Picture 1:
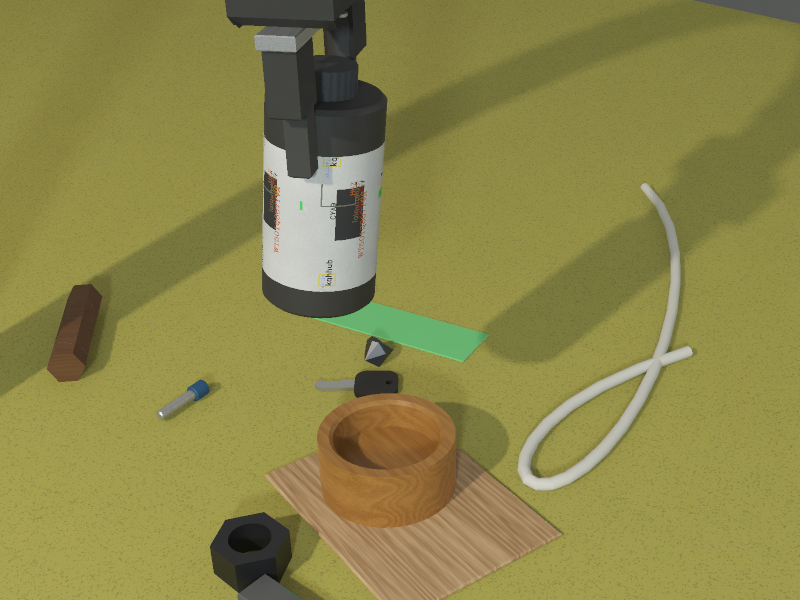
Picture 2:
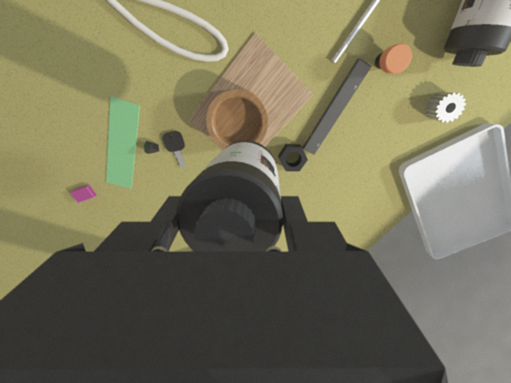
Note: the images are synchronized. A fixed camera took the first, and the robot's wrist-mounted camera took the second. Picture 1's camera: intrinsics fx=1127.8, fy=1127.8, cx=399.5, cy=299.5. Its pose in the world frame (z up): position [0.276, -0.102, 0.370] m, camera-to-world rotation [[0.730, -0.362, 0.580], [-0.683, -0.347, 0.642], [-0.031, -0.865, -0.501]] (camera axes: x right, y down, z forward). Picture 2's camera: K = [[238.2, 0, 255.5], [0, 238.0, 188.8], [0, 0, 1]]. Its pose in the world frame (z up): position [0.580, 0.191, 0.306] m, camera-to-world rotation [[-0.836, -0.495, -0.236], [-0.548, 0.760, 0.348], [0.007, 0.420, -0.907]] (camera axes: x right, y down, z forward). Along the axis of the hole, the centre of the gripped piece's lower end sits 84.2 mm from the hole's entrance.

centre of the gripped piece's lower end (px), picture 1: [318, 293]
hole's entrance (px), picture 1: [386, 433]
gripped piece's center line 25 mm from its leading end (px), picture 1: [320, 243]
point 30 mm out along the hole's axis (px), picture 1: [383, 382]
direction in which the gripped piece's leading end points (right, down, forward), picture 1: [-0.07, 0.88, 0.47]
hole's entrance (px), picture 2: [237, 122]
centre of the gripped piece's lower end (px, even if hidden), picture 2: [246, 170]
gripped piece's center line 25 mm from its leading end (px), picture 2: [243, 179]
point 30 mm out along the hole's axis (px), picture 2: [235, 127]
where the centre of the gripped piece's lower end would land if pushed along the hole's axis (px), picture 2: [248, 145]
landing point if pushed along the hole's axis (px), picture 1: [330, 441]

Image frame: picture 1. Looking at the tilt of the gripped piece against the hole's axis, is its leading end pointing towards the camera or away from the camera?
towards

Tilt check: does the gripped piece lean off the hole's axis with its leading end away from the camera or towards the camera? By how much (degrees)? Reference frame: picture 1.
towards, 2°

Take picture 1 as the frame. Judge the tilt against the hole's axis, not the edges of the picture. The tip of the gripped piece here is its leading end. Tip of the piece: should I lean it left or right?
Right.

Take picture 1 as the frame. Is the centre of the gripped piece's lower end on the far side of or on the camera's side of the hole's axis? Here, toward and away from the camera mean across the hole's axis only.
camera's side

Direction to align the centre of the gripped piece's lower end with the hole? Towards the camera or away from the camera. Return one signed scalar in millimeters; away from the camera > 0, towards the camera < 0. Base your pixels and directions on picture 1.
4.1

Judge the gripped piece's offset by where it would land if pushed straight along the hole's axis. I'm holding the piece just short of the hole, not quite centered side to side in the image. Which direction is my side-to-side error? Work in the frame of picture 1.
Leftward.
